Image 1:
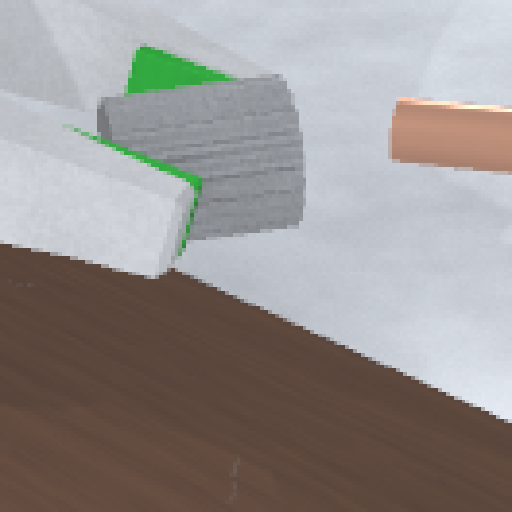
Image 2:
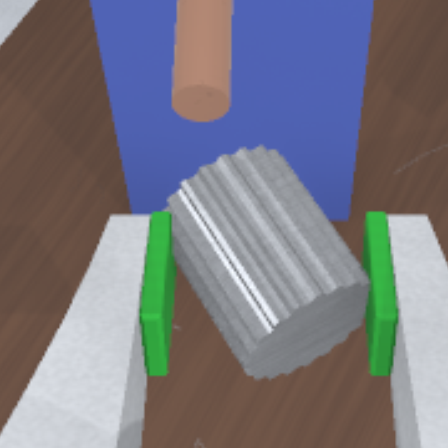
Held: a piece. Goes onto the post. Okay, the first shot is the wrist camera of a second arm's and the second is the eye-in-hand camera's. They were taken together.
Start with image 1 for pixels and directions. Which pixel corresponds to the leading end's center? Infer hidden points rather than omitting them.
(286, 150)
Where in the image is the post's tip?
(397, 129)
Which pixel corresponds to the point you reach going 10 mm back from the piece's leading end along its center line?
(203, 162)
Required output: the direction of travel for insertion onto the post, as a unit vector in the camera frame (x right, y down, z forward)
[0.93, 0.15, -0.33]
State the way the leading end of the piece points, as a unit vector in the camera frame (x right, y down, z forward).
[0.98, -0.15, 0.09]
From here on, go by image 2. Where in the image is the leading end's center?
(222, 197)
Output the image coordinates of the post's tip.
(200, 103)
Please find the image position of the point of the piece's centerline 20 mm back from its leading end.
(307, 324)
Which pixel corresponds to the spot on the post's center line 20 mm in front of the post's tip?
(195, 238)
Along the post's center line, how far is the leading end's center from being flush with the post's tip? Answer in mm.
12 mm
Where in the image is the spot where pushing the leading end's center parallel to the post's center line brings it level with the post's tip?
(224, 117)
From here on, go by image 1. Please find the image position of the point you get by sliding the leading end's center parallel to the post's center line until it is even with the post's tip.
(390, 161)
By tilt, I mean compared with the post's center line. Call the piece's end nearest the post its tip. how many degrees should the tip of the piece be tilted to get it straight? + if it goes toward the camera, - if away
+28°
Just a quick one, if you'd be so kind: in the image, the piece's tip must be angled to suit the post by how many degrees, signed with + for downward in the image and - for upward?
+13°
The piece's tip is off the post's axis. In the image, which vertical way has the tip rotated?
Up
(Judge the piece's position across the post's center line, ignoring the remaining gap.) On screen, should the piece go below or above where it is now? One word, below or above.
above
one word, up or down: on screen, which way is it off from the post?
down
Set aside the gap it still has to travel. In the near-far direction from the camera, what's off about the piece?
It's too near the camera.
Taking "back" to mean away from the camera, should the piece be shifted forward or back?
back
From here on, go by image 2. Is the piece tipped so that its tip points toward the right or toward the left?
Its tip points toward the left.
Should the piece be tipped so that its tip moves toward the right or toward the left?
Its tip should move toward the right.
